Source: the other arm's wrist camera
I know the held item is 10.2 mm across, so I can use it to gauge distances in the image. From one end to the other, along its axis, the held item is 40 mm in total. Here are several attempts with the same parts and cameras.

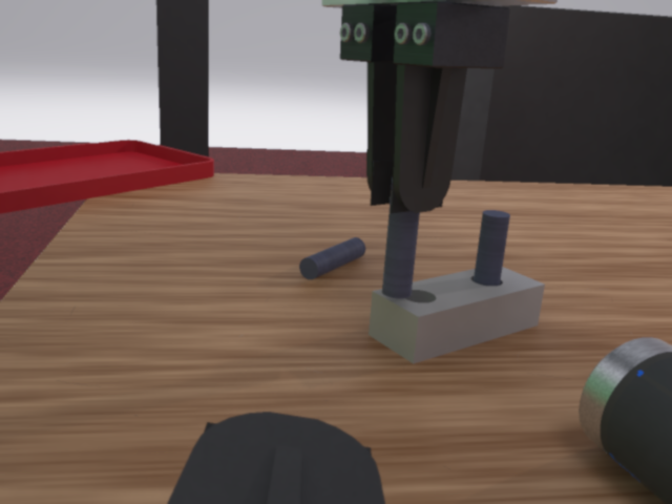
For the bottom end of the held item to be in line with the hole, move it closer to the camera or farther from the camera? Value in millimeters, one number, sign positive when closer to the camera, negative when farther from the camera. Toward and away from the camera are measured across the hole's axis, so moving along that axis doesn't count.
-8
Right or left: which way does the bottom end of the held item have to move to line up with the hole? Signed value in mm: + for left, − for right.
-8

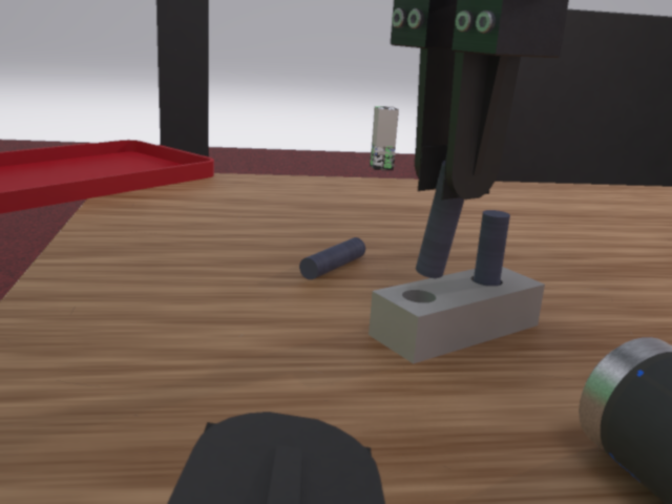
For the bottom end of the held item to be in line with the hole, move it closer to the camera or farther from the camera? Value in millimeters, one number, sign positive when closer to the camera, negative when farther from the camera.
3
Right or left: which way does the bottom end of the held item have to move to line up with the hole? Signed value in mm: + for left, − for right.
3

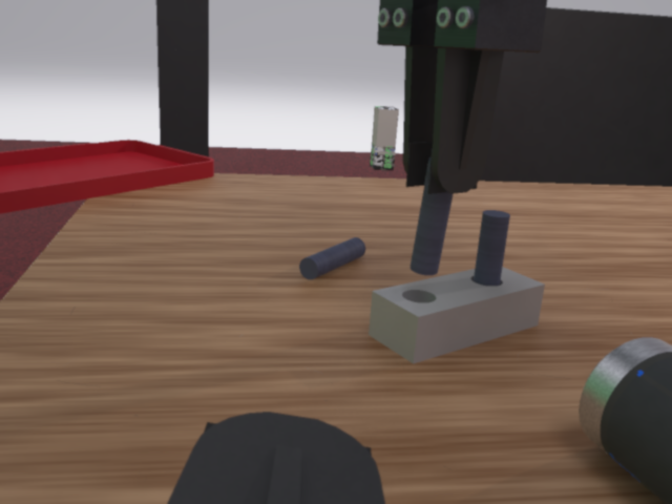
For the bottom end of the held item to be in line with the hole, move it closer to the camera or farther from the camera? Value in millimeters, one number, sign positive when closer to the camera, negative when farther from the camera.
4
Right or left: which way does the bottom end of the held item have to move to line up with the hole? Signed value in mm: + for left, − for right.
1

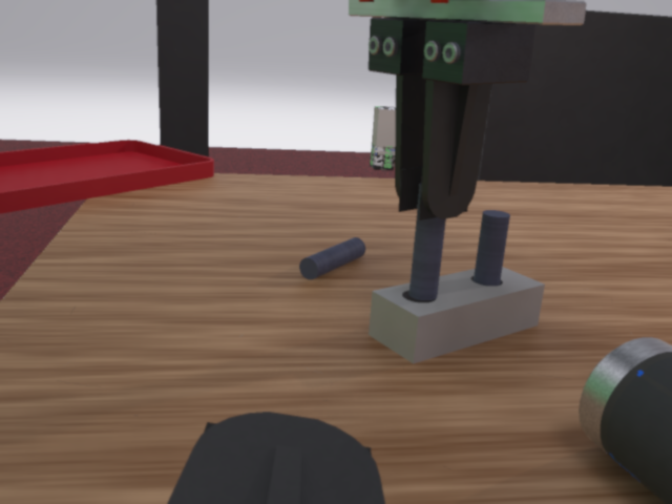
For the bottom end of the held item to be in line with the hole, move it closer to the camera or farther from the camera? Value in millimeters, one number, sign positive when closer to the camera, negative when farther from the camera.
1
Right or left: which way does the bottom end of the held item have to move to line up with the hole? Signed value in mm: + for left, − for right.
1

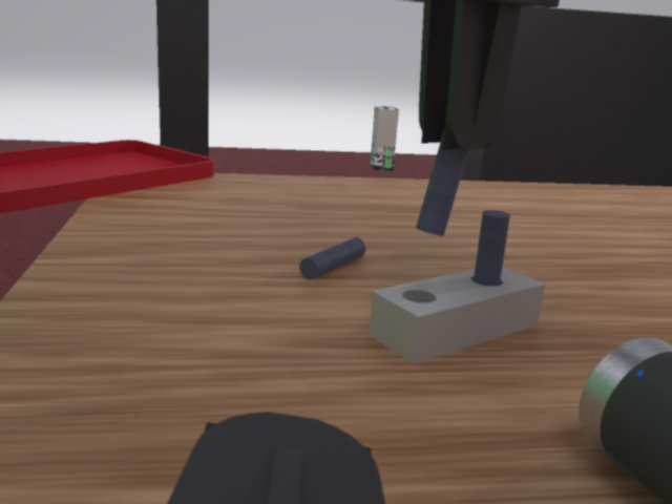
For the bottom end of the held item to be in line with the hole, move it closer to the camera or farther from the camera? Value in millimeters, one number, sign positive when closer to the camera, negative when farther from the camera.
1
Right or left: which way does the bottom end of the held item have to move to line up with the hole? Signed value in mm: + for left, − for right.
1

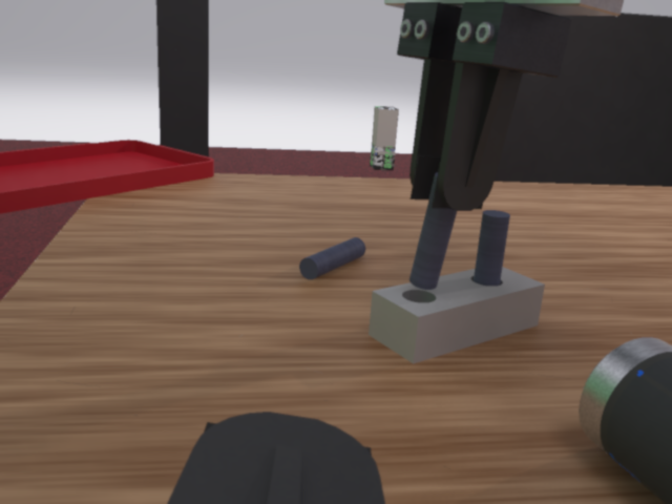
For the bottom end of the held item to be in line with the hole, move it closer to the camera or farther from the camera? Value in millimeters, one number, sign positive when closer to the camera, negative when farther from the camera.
2
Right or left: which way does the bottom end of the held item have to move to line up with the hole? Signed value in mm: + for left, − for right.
1

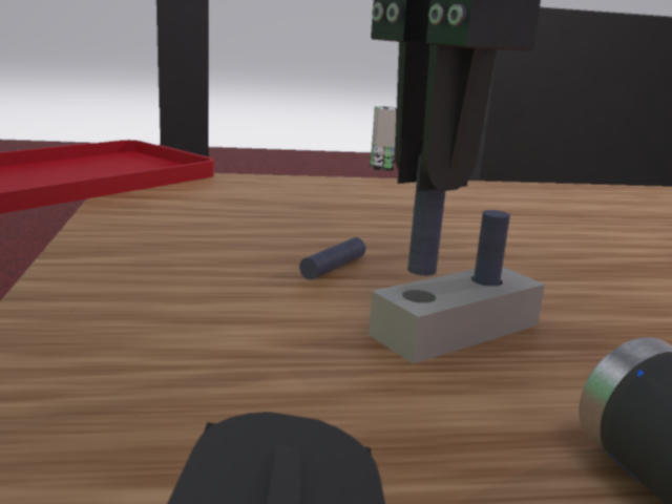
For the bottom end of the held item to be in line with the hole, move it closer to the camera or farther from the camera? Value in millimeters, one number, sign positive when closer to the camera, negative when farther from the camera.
0
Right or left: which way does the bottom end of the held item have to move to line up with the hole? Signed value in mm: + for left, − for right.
0

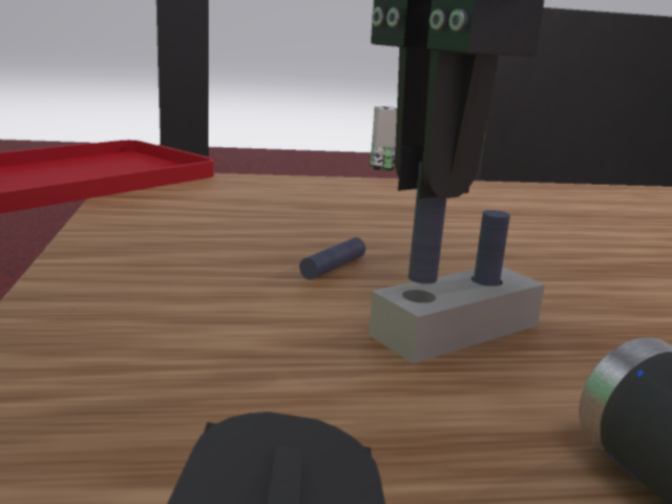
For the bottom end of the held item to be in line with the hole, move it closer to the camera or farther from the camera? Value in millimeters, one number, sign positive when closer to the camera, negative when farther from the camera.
-4
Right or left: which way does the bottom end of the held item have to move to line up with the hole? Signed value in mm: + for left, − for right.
1
